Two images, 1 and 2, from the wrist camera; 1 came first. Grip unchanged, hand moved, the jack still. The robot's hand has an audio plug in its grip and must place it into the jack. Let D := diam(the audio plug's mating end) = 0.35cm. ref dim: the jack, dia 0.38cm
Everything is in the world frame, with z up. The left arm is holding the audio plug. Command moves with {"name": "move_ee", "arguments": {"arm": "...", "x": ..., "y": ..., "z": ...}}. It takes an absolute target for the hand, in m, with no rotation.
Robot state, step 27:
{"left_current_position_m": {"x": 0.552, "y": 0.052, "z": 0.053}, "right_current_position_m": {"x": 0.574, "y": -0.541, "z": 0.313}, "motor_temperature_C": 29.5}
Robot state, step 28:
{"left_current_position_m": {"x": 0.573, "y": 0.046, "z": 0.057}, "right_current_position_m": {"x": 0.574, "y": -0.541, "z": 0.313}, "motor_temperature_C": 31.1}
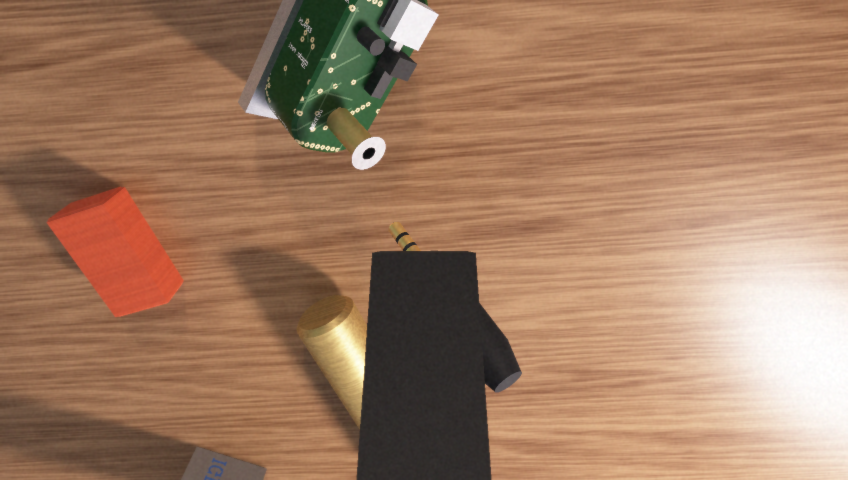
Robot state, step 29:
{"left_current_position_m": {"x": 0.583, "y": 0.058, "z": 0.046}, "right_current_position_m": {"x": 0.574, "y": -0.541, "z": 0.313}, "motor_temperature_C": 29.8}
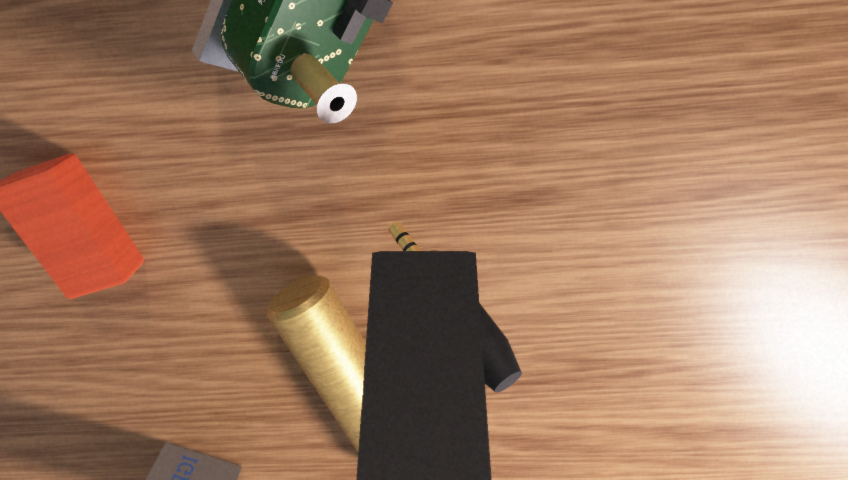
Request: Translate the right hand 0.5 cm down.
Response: {"name": "move_ee", "arguments": {"arm": "right", "x": 0.574, "y": -0.541, "z": 0.308}}
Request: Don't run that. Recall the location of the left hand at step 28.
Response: {"x": 0.573, "y": 0.046, "z": 0.057}
